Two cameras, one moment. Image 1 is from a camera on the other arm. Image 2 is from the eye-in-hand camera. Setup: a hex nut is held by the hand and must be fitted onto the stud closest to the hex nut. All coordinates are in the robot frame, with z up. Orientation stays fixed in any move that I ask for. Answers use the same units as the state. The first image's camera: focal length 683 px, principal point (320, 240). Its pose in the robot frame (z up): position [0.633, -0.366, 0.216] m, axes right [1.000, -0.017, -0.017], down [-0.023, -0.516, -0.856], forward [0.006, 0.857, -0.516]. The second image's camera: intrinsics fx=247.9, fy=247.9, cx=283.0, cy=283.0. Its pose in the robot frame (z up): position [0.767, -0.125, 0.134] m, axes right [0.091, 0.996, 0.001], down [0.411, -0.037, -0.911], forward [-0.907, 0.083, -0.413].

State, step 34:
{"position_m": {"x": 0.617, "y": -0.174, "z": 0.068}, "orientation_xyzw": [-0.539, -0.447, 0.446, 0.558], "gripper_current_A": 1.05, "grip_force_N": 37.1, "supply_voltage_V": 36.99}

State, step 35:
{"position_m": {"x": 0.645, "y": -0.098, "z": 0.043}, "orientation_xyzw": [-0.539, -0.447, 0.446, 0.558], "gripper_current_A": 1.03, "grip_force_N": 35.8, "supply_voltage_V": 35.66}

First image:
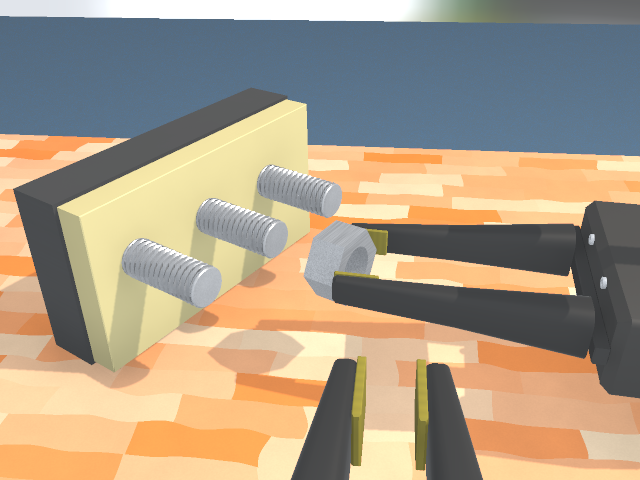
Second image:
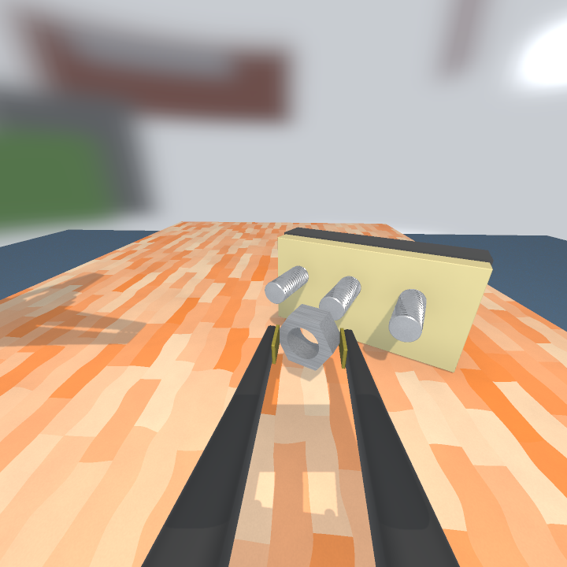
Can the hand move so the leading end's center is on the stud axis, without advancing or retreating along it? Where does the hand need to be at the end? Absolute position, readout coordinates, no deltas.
{"x": 0.645, "y": -0.098, "z": 0.043}
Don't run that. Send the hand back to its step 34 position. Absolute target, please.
{"x": 0.617, "y": -0.174, "z": 0.068}
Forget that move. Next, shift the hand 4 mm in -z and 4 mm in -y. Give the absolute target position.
{"x": 0.645, "y": -0.102, "z": 0.039}
